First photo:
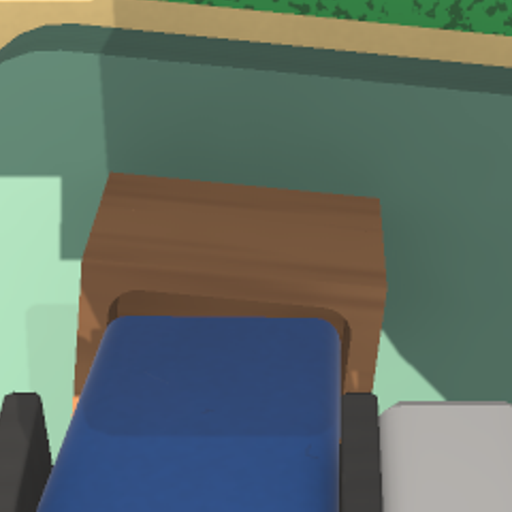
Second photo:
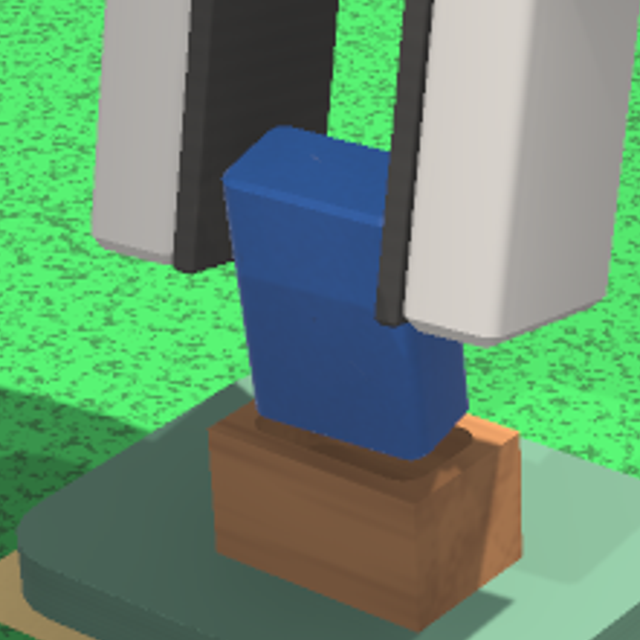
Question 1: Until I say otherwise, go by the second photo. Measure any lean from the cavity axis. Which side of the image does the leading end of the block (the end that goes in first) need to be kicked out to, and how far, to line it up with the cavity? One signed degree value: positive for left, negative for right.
4°
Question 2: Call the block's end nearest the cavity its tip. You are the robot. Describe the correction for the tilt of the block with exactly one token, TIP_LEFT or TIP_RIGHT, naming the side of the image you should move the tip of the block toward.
TIP_LEFT
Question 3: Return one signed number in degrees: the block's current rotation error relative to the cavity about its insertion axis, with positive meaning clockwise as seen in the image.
-6
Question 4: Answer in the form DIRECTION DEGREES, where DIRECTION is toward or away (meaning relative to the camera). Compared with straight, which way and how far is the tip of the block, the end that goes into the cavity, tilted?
away 7
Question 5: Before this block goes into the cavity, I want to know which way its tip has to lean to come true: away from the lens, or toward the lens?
Toward the lens
